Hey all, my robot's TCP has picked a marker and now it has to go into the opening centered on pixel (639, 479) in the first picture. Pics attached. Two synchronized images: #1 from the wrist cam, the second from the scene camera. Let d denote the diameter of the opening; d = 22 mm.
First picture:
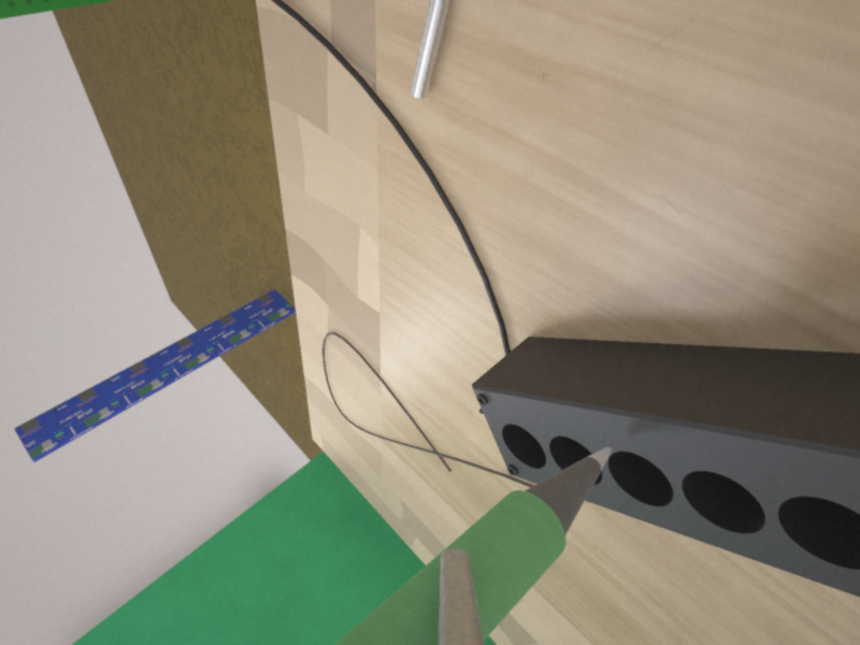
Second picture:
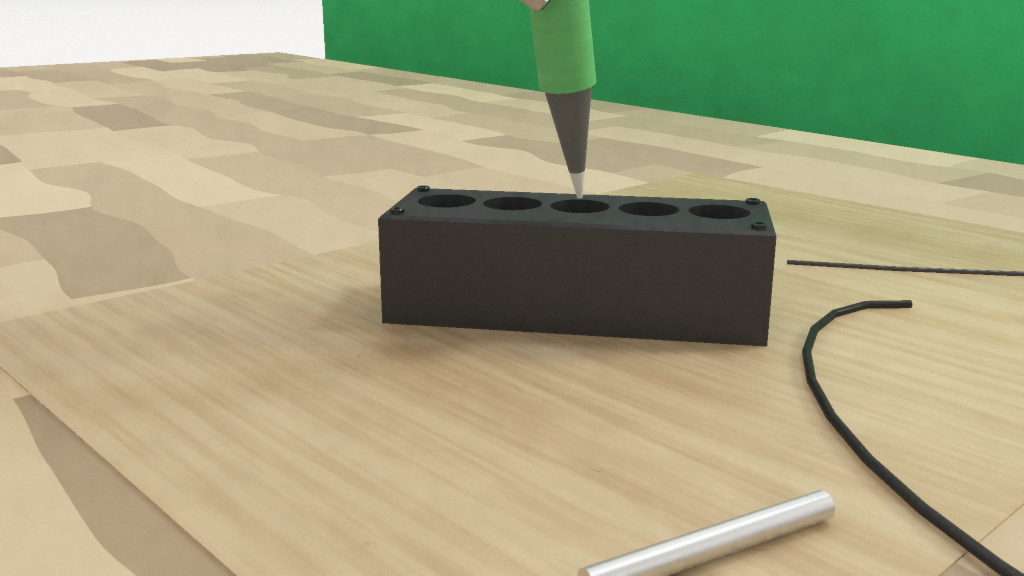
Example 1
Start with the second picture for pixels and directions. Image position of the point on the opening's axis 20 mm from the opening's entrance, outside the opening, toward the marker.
(581, 151)

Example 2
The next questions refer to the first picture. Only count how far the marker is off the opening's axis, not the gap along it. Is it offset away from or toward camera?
Toward

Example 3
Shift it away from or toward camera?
Away

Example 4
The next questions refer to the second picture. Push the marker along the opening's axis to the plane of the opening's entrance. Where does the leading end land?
(579, 217)

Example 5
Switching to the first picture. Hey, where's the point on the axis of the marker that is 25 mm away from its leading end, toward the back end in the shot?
(565, 491)

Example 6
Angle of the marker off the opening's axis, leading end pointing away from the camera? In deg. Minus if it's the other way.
13

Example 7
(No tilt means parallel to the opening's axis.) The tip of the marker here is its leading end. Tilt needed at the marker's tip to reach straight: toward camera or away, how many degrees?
Toward, 13°

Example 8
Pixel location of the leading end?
(608, 449)

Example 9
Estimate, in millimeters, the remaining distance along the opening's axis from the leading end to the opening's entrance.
7.1 mm

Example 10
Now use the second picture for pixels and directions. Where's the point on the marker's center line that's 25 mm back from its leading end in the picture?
(572, 129)

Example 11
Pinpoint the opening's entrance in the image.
(580, 206)

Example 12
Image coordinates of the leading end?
(579, 197)

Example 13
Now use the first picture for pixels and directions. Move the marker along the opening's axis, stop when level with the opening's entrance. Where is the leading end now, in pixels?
(620, 435)

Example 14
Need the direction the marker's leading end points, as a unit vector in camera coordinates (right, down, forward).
[0.70, -0.31, 0.64]

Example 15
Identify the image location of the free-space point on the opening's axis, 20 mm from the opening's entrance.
(606, 522)

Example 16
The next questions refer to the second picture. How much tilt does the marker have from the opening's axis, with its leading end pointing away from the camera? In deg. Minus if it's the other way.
11

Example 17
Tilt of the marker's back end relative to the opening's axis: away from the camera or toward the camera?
Toward

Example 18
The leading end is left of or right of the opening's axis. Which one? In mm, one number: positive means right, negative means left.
-0.1
